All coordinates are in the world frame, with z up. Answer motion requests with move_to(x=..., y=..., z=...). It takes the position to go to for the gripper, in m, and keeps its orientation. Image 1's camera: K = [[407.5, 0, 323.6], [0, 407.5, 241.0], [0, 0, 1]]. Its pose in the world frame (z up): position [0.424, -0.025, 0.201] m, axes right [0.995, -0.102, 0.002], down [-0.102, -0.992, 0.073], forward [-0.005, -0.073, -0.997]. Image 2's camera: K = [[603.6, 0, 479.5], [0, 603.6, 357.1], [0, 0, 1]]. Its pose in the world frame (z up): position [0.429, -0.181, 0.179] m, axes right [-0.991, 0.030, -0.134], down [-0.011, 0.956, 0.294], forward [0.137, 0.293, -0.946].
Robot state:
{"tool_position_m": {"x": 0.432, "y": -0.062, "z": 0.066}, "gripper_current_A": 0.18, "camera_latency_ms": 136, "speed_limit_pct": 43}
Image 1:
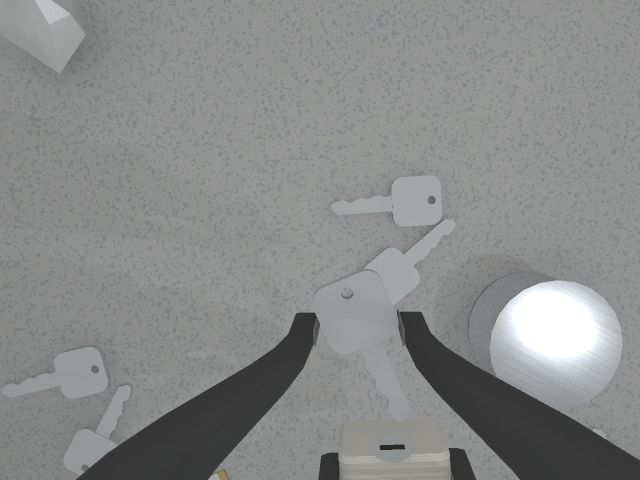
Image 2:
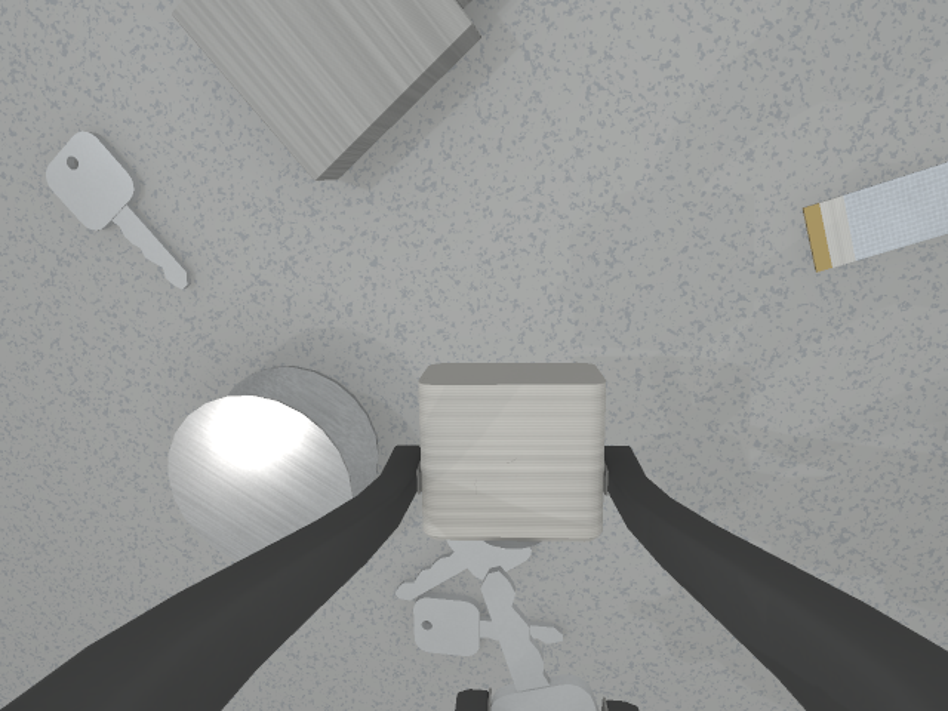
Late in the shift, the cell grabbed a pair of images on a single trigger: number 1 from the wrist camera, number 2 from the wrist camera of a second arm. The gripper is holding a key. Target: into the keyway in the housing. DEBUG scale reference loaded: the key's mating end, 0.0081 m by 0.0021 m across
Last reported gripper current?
0.18 A
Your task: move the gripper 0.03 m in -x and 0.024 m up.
move_to(x=0.402, y=-0.062, z=0.090)
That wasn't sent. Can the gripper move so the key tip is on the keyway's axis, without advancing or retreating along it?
move_to(x=0.428, y=-0.062, z=0.067)
